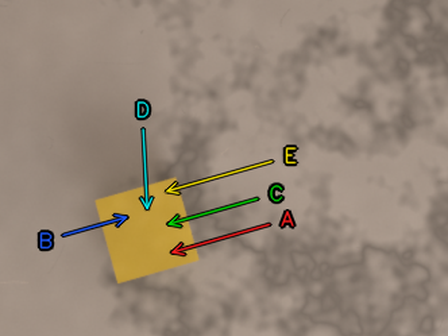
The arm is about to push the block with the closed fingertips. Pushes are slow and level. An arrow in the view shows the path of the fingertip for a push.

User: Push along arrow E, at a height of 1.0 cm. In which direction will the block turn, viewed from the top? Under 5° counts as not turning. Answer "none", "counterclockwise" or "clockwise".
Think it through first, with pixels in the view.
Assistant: The push goes from (272, 161) to (167, 191).
In the view, it goes mostly left.
The center of mass is at (148, 229).
The push's line passes above the center of mass.
Pushing left, above the center of mass, turns it counterclockwise.
Answer: counterclockwise
